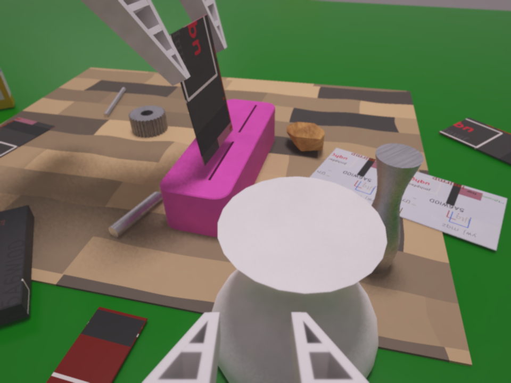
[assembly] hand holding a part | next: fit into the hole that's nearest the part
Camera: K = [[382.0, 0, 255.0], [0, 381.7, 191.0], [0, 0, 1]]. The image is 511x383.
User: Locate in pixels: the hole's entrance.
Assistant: (222, 159)
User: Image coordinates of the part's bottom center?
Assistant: (219, 146)
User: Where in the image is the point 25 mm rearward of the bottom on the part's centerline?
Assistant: (211, 115)
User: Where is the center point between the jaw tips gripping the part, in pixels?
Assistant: (202, 64)
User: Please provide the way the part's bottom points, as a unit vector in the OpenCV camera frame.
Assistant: [0.17, 0.81, 0.56]
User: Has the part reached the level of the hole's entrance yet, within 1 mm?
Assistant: no
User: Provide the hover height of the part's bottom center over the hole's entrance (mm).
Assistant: 11 mm
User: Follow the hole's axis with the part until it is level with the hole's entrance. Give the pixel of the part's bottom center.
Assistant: (220, 158)
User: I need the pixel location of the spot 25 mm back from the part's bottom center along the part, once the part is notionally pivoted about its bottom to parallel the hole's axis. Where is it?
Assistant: (217, 116)
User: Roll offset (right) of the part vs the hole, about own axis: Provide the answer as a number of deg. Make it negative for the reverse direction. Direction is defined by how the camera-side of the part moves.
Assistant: -3
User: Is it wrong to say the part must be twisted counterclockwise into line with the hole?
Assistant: No
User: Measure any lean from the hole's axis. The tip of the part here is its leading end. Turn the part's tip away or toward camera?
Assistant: away
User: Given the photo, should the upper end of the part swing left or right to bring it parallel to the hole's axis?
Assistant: right
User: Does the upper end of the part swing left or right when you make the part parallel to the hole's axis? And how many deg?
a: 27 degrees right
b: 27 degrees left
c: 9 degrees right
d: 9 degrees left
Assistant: c
